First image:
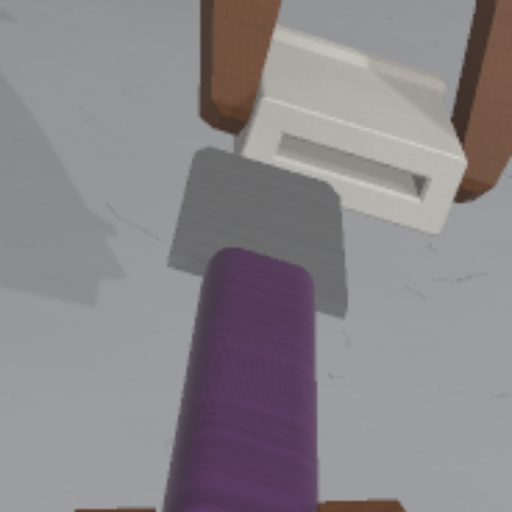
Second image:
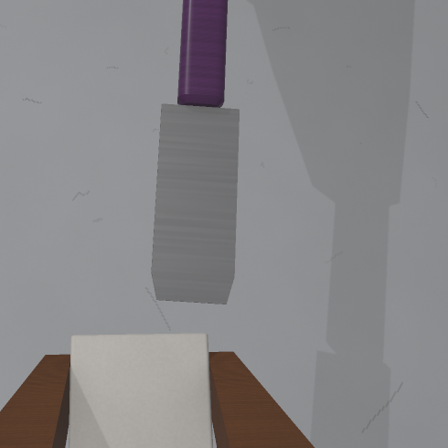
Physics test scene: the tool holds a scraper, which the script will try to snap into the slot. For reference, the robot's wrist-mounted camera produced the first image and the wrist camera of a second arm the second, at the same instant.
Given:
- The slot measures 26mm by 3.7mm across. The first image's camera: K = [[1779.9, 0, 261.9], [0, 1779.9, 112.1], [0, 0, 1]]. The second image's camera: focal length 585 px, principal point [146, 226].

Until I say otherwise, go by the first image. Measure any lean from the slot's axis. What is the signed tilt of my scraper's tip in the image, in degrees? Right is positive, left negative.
2°

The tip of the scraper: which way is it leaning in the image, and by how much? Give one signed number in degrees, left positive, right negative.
-2°

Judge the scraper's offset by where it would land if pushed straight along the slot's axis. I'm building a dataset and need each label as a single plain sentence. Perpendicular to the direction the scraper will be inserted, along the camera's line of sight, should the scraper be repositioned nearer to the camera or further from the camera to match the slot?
It should be repositioned further from the camera.

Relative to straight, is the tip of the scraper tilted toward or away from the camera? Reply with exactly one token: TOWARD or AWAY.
AWAY

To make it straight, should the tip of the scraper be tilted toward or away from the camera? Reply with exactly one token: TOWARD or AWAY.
TOWARD

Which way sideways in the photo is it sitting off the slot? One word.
left
